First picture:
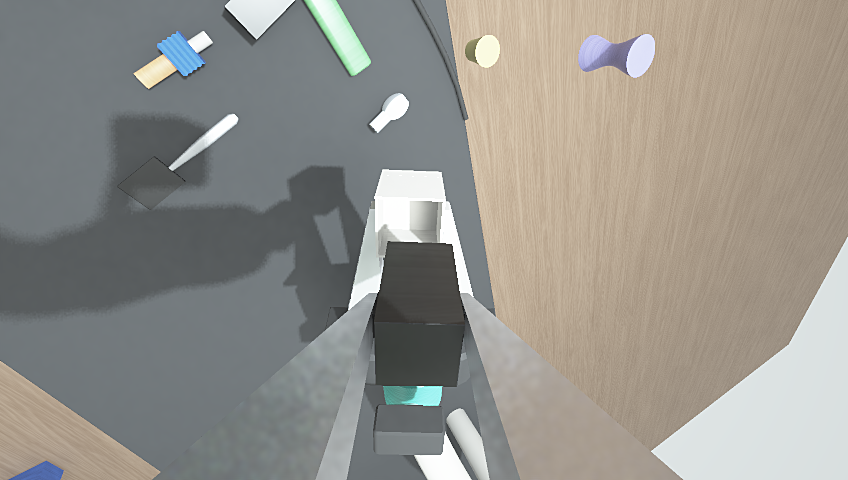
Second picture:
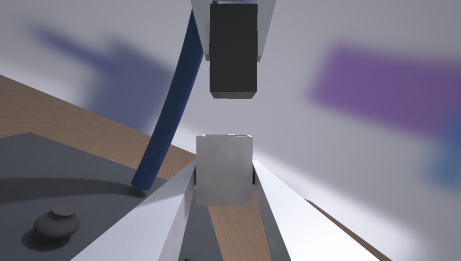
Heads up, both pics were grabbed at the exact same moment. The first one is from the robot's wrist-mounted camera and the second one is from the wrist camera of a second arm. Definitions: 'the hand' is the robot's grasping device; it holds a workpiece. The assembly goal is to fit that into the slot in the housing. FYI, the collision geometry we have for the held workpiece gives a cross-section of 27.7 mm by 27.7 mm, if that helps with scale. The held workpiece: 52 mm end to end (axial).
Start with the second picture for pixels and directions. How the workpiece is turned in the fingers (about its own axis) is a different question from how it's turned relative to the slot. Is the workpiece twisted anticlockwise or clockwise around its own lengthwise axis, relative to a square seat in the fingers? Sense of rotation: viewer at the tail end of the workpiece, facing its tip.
Clockwise

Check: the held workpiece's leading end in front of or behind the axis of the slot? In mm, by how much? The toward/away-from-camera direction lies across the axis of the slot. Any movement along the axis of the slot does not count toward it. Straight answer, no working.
In front, 6.4 mm

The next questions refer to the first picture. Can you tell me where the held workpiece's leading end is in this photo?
(418, 269)

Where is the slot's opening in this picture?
(409, 229)

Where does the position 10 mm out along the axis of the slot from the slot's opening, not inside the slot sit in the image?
(408, 239)

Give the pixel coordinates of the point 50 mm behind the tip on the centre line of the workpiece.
(417, 353)

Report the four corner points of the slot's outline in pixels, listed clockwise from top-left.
(377, 199), (442, 201), (438, 257), (378, 255)

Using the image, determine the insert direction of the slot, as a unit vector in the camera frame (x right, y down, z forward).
[-0.01, -0.48, 0.88]

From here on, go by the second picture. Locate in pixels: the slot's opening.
(225, 135)

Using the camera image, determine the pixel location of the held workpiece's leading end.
(233, 95)

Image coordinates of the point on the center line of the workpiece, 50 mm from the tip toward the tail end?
(233, 18)

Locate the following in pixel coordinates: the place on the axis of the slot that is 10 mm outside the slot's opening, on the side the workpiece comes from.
(225, 120)

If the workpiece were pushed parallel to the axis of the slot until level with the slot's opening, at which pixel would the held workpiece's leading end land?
(232, 135)

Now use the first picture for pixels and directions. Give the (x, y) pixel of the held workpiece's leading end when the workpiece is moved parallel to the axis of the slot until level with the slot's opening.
(418, 240)
